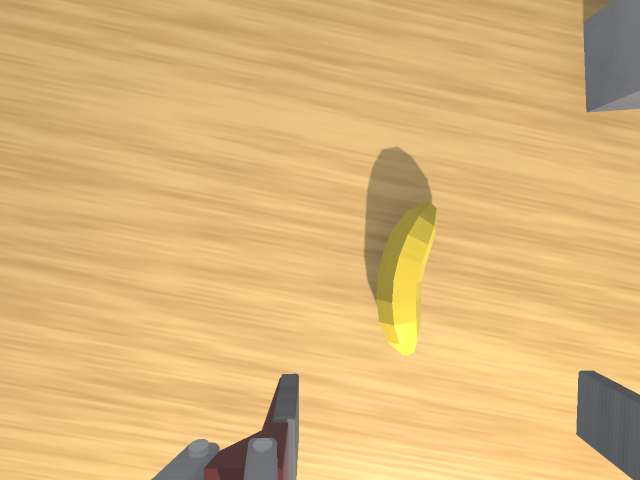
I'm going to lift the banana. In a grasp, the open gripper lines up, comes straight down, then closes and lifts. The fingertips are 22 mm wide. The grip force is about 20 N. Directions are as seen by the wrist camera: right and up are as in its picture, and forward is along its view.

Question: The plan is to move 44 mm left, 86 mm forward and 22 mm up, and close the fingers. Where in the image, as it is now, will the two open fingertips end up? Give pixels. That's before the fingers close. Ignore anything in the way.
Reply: (236, 301) and (400, 300)

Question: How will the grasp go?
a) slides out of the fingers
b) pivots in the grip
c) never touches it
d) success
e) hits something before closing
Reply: e
